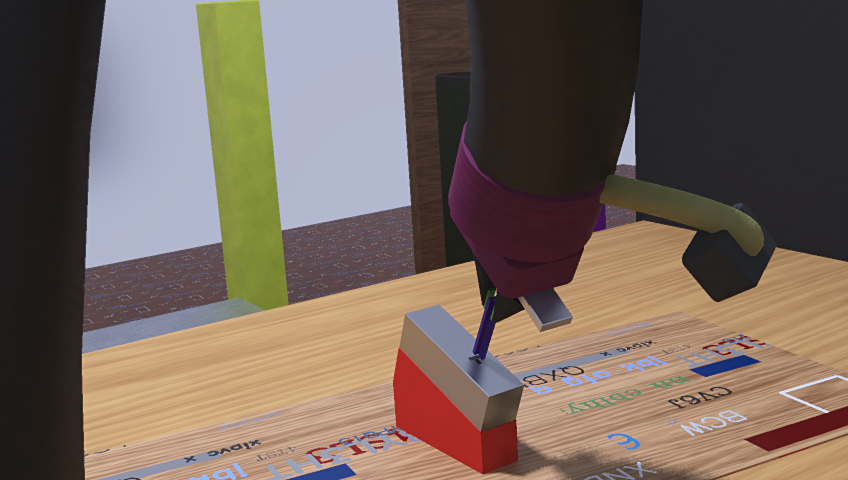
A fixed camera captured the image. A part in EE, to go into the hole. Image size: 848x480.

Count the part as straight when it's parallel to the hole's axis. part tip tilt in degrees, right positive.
-2.6

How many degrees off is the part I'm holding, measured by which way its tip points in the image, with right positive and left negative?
-2.6°

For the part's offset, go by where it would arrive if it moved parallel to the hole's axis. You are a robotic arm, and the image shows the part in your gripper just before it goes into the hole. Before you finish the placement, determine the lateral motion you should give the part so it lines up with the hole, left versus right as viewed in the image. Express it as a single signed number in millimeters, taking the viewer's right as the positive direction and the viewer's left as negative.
-2 mm

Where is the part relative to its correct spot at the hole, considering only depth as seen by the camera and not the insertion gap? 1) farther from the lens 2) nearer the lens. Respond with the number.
1

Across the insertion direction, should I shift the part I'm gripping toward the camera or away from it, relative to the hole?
I should shift it toward the camera.

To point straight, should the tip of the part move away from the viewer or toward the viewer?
toward

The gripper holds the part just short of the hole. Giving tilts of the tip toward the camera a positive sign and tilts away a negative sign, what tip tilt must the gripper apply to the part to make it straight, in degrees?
+15.1°

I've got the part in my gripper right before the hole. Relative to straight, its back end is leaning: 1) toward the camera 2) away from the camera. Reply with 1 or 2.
1
